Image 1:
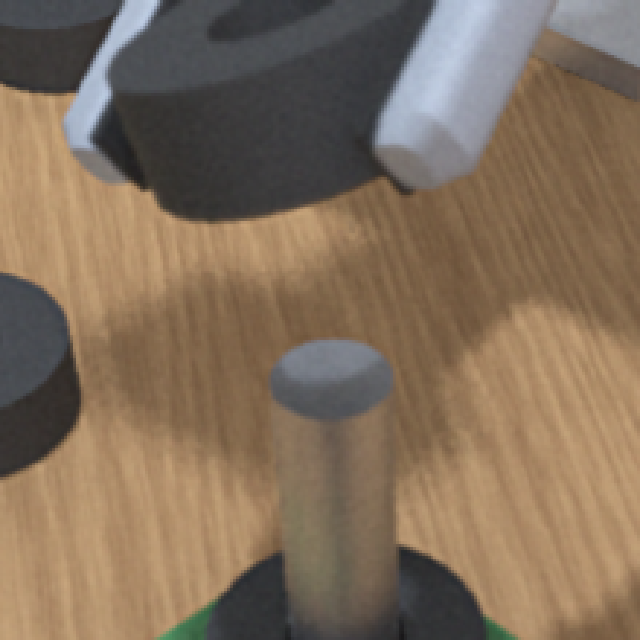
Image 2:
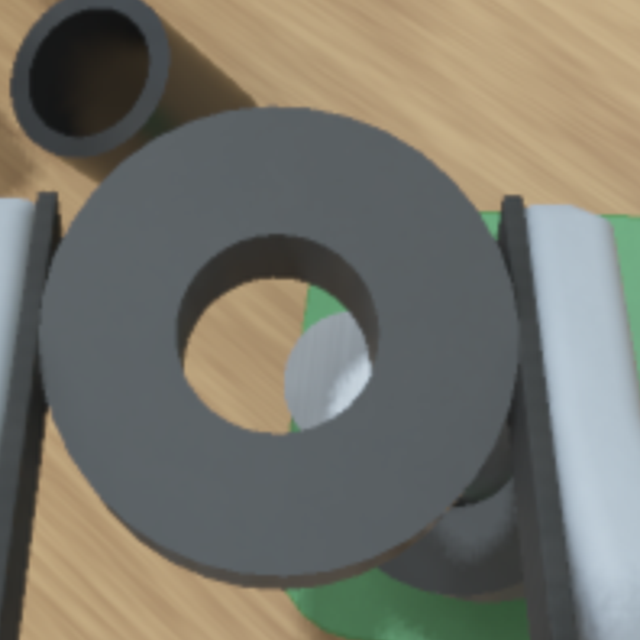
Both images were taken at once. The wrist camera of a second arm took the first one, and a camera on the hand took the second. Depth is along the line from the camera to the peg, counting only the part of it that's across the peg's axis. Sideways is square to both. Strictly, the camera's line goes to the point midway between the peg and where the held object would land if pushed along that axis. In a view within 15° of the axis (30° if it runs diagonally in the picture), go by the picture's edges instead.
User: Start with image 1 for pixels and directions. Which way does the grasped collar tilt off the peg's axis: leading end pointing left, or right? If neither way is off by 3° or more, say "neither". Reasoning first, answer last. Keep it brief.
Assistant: Leading end at [324, 135]
10 mm back along its center line: [282, 14]
If it were straight, that would be at [318, 19]
The difference has a component of 35.6 px left
At about 12.71 px/mm, that's 35.6 / 12.71 = 2.8 mm
Its rear end leans asin(2.8 / 10) = 16° that way, so its leading end points right
Answer: Right

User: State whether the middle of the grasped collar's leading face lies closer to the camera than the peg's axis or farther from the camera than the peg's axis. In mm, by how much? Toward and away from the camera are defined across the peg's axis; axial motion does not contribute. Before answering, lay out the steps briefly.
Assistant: Image 1: leading end at [324, 135], peg at [330, 379]
Image 2: leading end at [276, 368], peg at [348, 379]
Let g be the gap along the axis, d the offset away from image 1's camera, and s the offset to the right in image 1
s ≈ 0.6 mm
In image 1 it looks 19.5 mm out along the axis: 0.78 g + 0.63 d = 19.5
In image 2 it looks 4.7 mm out along the axis: 0.37 g - 0.89 d + 0.27 s = 4.7
Solving: g = 21.8 mm, d = 4.0 mm
Answer: Farther, 4.0 mm

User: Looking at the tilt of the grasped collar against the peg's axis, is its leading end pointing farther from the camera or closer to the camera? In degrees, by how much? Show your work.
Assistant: If it were straight, the grasped collar would be seen about 58° from end-on
It's seen about 73° from end-on
Its rear end leans 73 - 58 = 15° farther from the camera, so its leading end points closer to the camera
Answer: Closer, 15°
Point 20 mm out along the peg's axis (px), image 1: [320, 184]
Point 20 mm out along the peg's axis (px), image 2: [257, 328]
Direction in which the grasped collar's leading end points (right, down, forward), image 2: [0.04, 0.26, 0.96]
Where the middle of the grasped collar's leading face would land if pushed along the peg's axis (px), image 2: [375, 419]
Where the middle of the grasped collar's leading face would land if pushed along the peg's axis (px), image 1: [335, 351]

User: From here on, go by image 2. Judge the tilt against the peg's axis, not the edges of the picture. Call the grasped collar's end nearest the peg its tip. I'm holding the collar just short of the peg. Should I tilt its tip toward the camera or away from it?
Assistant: Toward the camera.

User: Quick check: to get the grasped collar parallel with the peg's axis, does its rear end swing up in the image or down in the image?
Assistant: Down

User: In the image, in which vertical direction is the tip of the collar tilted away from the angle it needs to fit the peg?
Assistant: Down
